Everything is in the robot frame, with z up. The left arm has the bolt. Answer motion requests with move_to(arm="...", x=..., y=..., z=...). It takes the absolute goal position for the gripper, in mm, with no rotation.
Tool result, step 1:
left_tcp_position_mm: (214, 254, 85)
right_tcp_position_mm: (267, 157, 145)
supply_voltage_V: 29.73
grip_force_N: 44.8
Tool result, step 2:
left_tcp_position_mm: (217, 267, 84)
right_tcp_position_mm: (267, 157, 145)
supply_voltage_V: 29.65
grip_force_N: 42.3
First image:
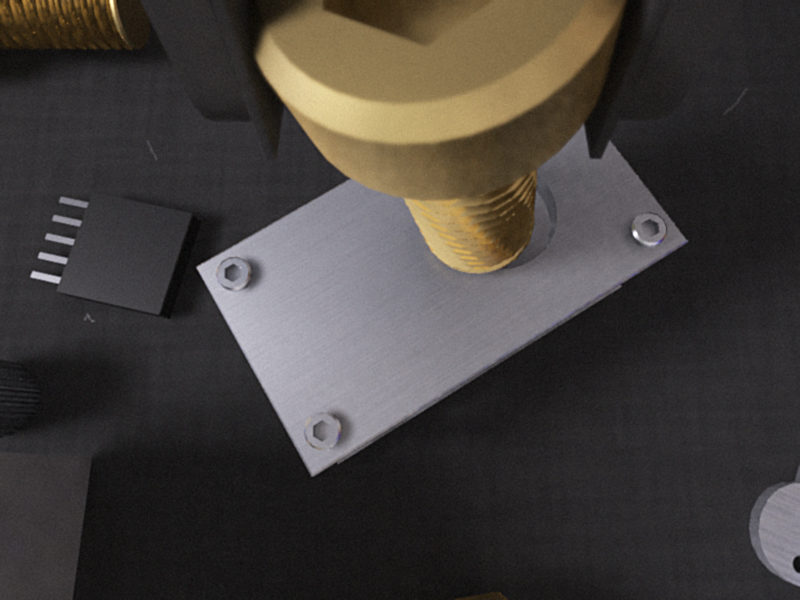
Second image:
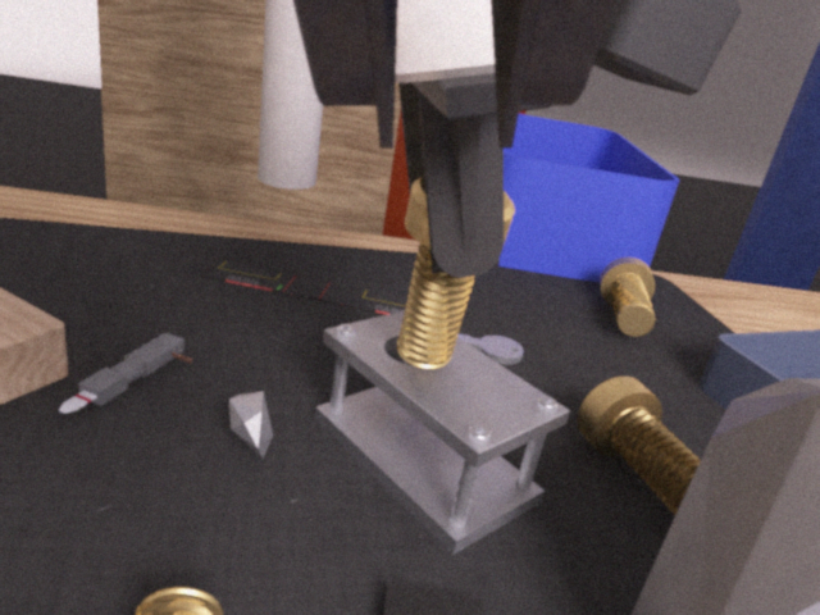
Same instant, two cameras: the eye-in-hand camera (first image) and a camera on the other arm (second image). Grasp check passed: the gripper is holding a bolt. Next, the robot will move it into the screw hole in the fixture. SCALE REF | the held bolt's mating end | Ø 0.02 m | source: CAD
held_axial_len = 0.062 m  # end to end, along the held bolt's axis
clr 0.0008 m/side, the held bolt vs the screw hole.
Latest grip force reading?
42.3 N
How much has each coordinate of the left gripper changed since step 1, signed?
(3, 13, -1)
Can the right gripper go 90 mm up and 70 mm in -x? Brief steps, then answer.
Now at (267, 157, 145)
Move by (-70, 0, 90)
x: 267 - 70 = 197
y: 157 + 0 = 157
z: 145 + 90 = 235
Answer: move_to(arm="right", x=197, y=157, z=235)
